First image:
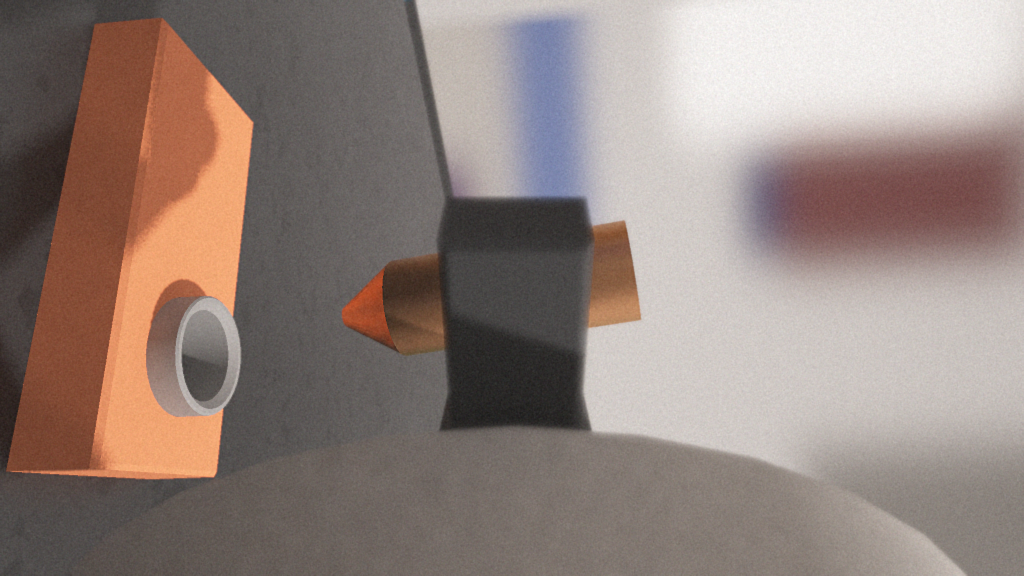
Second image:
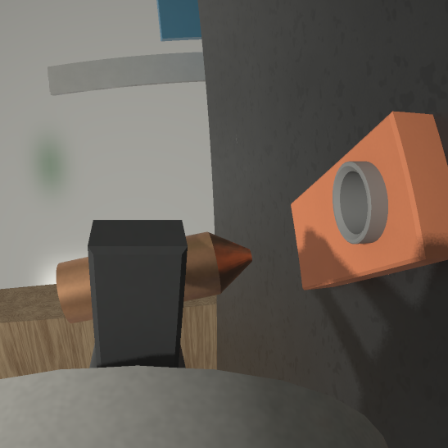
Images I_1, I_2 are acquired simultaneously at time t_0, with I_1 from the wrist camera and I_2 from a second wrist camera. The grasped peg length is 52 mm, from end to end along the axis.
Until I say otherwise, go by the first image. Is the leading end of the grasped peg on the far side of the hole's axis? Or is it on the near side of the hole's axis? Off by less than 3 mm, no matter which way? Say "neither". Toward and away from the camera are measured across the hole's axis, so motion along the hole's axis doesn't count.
Near side

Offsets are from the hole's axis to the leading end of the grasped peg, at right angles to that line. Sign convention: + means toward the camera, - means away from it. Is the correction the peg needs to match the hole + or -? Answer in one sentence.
The correction is -.
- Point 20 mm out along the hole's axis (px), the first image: [309, 350]
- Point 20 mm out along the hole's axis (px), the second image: [286, 206]
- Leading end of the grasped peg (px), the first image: [346, 317]

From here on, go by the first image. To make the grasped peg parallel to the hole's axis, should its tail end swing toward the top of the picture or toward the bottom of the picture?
Down

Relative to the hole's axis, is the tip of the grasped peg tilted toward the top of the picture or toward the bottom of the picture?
Down
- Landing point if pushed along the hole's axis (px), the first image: [178, 326]
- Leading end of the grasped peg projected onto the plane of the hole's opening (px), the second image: [352, 246]
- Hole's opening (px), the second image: [349, 202]
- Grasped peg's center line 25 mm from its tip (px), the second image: [160, 273]
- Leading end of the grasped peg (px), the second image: [250, 255]
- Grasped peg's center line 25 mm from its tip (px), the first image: [480, 295]

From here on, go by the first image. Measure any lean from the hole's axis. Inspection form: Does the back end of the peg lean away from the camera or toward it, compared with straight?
The back end leans 4.5° toward the camera.

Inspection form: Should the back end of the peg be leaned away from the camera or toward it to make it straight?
The back end should be leaned 4.5° away from the camera.
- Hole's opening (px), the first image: [212, 355]
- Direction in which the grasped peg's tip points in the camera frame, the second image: [0.98, -0.20, -0.09]

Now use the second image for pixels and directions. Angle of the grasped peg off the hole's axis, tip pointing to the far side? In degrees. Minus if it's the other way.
-3.2

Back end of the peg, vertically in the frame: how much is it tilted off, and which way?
6.6°, down

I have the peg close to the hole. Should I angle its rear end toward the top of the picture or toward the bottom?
Top
